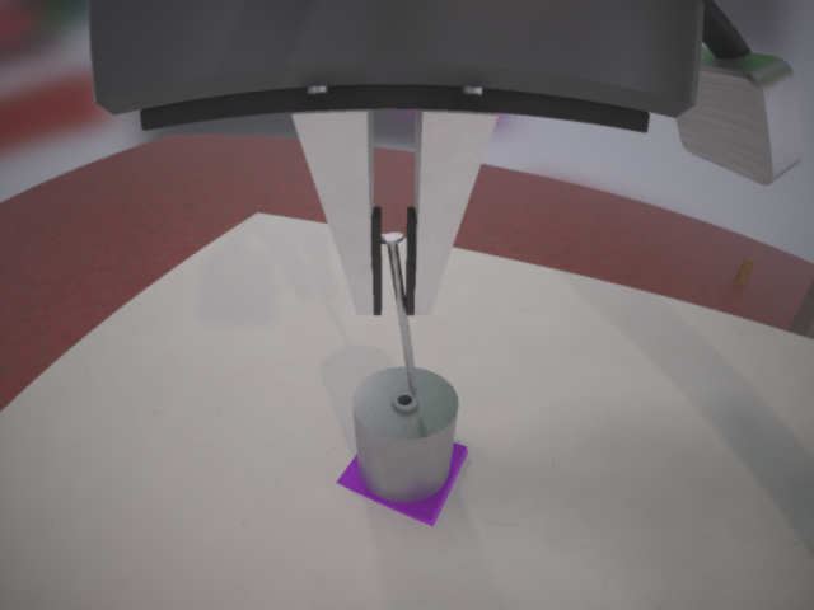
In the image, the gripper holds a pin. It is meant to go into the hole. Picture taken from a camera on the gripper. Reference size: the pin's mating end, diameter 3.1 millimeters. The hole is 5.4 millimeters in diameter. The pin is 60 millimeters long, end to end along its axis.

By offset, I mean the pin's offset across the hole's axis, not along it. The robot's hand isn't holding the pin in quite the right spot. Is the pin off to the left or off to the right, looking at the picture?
It's off to the right.
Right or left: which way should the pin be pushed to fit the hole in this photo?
It should be pushed to the left.
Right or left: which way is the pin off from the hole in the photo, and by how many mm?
Right, 4 mm
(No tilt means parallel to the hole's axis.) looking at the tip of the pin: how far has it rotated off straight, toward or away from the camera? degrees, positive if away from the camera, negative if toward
-2°
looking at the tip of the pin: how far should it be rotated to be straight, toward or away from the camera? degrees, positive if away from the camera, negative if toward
+2°
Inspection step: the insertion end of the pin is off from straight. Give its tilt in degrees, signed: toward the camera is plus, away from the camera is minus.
2°
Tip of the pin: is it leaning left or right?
Right.
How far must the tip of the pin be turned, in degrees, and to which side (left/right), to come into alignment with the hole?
8 degrees, left
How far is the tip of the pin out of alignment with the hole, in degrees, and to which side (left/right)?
8 degrees, right
